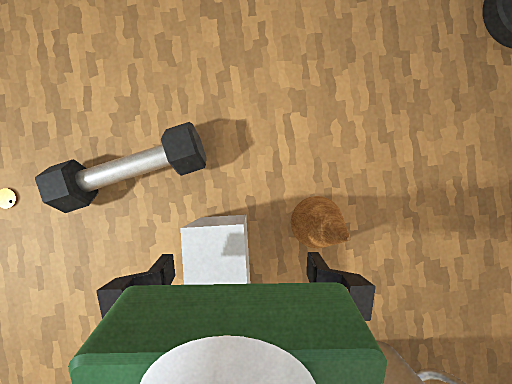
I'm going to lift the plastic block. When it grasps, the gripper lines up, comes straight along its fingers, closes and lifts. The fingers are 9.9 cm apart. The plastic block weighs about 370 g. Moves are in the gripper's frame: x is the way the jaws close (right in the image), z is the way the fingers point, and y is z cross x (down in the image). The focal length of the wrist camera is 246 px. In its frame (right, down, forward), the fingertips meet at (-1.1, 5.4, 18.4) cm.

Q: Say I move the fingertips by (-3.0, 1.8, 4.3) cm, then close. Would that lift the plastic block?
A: Yes

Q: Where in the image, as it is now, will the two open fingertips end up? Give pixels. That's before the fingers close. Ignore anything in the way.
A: (158, 256) and (264, 255)
